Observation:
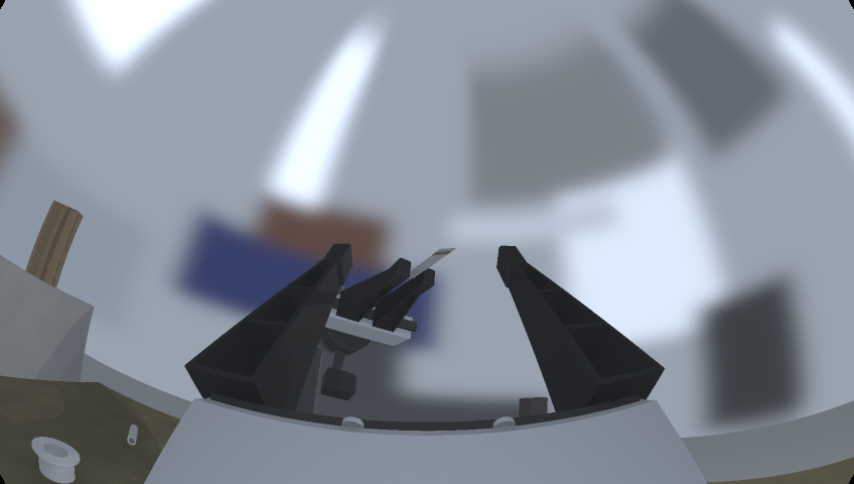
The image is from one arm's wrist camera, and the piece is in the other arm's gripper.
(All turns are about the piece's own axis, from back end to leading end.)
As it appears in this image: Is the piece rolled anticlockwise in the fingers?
yes
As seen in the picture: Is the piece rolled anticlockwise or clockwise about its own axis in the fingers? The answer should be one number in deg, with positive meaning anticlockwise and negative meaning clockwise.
26
